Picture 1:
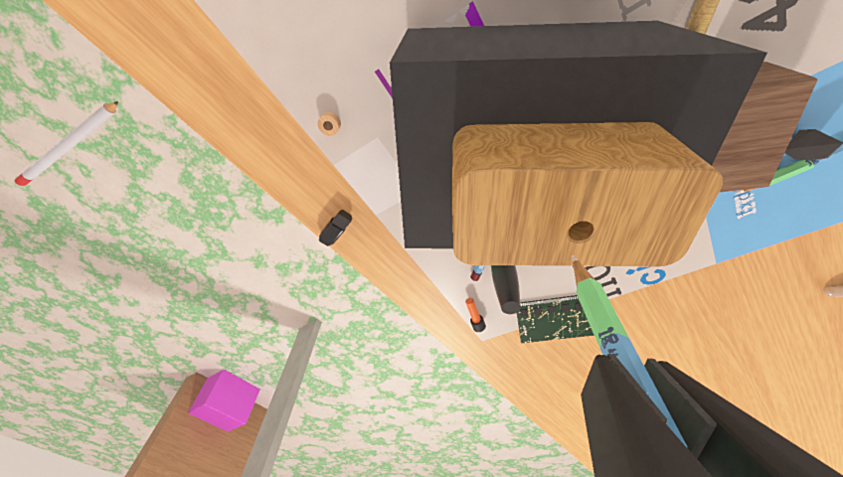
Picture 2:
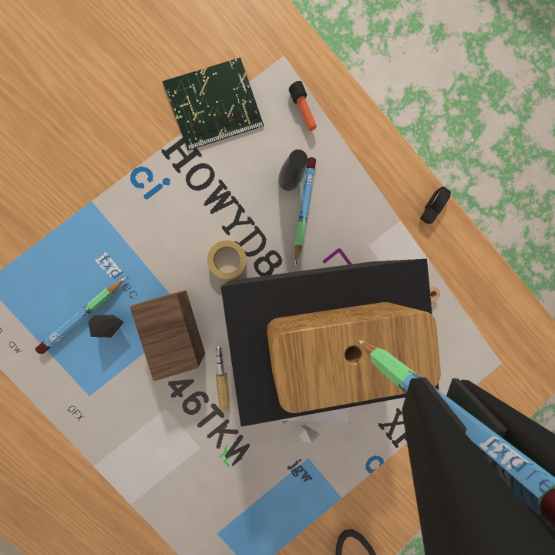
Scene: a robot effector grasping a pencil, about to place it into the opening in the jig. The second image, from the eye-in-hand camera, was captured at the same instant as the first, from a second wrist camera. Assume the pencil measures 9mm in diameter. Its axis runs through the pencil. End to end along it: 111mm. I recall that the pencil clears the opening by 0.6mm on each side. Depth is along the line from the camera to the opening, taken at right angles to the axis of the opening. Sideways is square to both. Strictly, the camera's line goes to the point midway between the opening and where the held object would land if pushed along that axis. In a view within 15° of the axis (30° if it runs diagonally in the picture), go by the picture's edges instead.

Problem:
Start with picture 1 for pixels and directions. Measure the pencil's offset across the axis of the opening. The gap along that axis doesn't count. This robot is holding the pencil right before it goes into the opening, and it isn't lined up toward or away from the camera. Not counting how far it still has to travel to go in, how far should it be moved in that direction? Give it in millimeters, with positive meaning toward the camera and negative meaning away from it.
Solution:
+6.4 mm
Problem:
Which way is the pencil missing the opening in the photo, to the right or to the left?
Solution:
It's missing it to the left.
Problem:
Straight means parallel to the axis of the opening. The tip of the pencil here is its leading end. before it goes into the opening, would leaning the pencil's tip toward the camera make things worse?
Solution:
no
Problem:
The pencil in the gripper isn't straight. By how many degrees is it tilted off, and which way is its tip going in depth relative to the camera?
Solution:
6°, tip away from the camera
